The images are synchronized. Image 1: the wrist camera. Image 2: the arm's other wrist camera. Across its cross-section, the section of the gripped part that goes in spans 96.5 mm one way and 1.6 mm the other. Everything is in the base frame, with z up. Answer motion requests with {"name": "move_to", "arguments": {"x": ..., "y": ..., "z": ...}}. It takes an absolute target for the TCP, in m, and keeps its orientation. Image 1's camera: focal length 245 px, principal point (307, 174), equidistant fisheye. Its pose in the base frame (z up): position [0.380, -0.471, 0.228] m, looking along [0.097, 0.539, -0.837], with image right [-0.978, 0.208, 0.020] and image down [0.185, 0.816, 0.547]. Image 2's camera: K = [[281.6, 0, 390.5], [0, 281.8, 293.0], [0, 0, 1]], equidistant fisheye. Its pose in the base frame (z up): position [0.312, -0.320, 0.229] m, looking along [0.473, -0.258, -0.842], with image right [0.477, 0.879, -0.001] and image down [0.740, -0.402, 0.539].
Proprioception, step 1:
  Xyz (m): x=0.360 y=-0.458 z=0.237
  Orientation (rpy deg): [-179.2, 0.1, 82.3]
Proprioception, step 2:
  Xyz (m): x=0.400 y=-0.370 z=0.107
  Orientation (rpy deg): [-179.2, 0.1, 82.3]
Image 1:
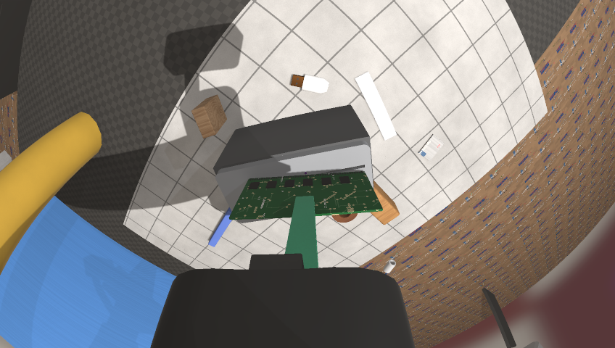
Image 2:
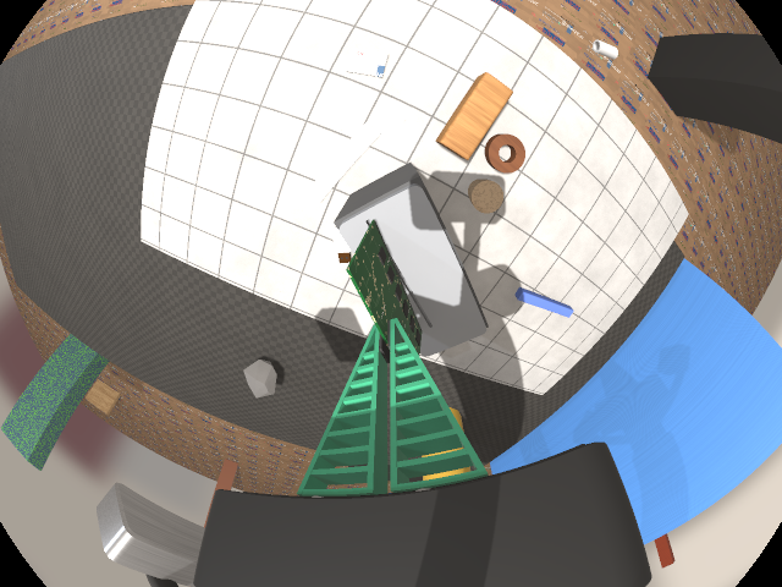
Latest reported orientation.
[-179.2, 0.1, 82.3]

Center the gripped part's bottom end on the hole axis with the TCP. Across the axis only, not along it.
{"name": "move_to", "arguments": {"x": 0.400, "y": -0.368, "z": 0.107}}
